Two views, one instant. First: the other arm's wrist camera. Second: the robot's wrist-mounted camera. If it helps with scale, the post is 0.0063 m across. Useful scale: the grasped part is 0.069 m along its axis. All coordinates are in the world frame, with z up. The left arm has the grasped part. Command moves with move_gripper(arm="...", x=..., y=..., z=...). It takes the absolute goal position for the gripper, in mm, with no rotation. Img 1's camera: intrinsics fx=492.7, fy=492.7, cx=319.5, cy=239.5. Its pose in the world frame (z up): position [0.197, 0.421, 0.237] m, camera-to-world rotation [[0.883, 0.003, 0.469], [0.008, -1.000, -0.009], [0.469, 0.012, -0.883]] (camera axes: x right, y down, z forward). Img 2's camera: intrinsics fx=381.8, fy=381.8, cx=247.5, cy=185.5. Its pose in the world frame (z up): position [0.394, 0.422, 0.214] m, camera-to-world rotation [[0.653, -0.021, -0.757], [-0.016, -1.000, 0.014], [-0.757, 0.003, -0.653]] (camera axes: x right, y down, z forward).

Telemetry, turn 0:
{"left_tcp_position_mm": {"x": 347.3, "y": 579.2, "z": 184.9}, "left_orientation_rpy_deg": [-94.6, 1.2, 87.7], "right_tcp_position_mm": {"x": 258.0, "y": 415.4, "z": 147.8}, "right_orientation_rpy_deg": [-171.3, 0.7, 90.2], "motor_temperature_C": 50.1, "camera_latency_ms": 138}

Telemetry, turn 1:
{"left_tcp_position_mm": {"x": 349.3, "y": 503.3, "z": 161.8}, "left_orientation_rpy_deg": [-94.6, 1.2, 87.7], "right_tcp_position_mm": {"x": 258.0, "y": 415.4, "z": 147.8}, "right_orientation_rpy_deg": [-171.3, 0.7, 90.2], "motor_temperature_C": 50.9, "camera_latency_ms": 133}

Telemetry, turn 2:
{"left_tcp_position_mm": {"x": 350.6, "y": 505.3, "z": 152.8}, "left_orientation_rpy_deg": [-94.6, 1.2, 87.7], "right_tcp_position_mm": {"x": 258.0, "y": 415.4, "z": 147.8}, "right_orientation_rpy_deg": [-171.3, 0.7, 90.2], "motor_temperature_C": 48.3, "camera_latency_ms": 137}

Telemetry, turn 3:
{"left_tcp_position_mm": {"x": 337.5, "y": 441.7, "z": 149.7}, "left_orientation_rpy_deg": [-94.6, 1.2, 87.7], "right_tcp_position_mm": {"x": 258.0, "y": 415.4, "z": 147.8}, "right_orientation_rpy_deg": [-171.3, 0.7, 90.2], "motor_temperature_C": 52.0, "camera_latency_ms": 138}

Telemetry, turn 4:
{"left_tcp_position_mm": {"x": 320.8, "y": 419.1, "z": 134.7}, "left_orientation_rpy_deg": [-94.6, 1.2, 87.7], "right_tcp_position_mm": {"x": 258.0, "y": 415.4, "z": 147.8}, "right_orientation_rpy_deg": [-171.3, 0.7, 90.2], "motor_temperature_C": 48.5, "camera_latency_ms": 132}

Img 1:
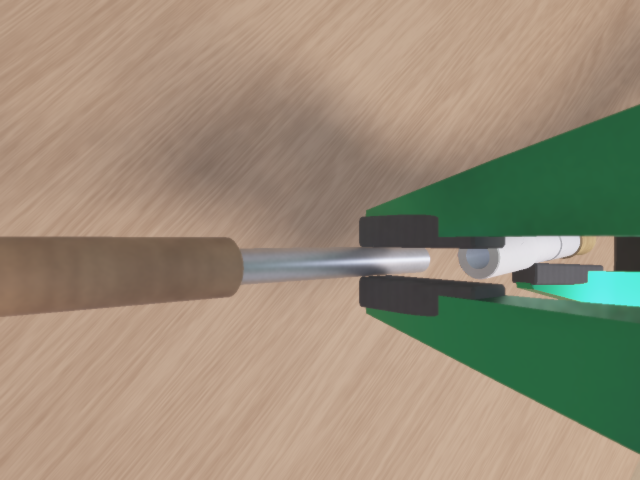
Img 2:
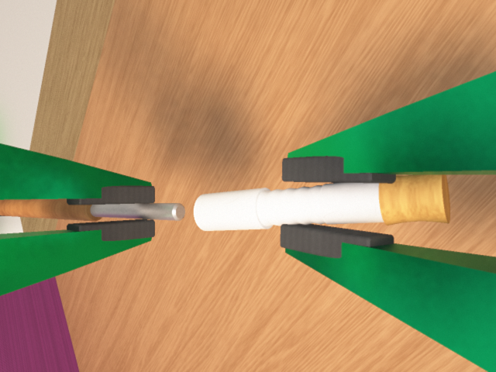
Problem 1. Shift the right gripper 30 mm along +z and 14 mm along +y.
move_gripper(arm="right", x=258.0, y=429.4, z=177.8)
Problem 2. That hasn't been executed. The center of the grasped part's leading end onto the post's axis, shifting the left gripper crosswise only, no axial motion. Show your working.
Now at {"x": 320.8, "y": 419.1, "z": 134.7}
Move by {"x": -1.1, "y": -0.5, "z": -4.9}
x: 320.8 - 1.1 = 319.7
y: 419.1 - 0.5 = 418.6
z: 134.7 - 4.9 = 129.8
Answer: move_gripper(arm="left", x=319.7, y=418.6, z=129.8)
